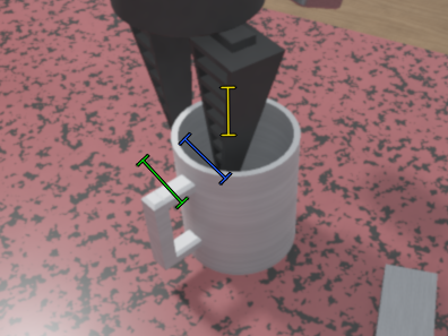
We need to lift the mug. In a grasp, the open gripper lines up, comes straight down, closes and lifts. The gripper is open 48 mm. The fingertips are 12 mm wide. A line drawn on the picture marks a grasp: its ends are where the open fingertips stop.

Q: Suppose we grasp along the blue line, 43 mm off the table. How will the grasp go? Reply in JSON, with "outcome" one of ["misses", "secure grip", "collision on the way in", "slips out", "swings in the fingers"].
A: {"outcome": "secure grip"}
